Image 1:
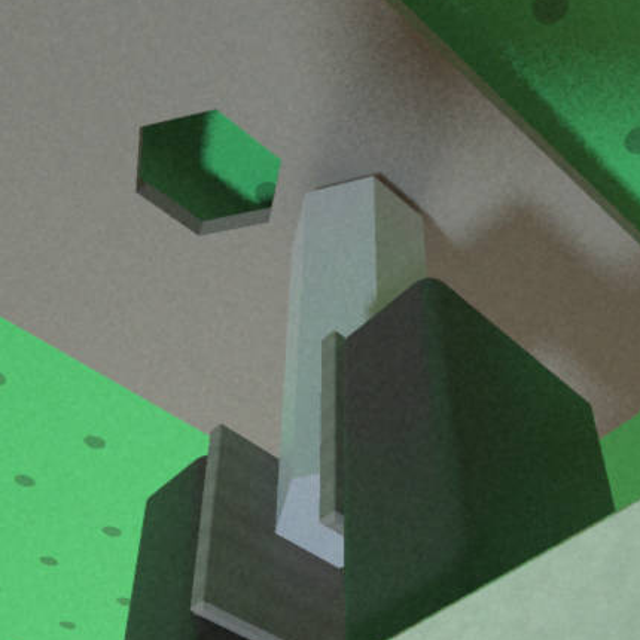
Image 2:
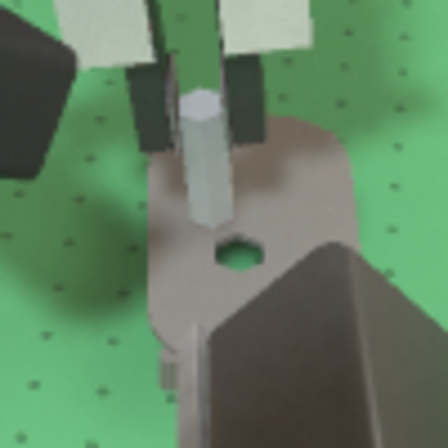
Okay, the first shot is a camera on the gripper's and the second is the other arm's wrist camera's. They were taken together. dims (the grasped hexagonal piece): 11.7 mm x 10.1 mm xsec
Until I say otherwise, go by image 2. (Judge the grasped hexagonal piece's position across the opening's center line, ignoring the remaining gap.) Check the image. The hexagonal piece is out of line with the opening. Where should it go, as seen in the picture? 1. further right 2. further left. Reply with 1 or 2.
1
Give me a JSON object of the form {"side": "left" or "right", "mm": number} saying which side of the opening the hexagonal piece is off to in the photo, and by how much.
{"side": "left", "mm": 7}
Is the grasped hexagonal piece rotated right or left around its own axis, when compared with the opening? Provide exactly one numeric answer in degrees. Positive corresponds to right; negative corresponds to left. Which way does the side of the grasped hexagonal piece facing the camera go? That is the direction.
-1
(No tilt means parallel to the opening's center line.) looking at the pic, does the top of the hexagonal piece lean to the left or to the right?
left
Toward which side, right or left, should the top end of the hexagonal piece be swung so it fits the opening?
right
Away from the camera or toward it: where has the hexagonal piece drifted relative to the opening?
Away from it
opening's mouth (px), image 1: (207, 176)
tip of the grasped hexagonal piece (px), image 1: (356, 233)
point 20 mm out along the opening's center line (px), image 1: (165, 351)
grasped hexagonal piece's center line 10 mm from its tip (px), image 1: (356, 310)
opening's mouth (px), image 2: (238, 252)
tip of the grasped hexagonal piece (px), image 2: (212, 211)
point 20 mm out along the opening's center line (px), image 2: (242, 186)
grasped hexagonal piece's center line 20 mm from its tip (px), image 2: (205, 144)
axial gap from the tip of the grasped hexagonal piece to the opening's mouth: 0.002 m
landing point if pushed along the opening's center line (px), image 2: (212, 218)
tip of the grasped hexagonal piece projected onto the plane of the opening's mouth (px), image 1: (358, 216)
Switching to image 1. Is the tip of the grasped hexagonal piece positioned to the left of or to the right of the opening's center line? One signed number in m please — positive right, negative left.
+0.013
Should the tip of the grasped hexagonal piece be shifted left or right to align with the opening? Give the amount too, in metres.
0.013 m left
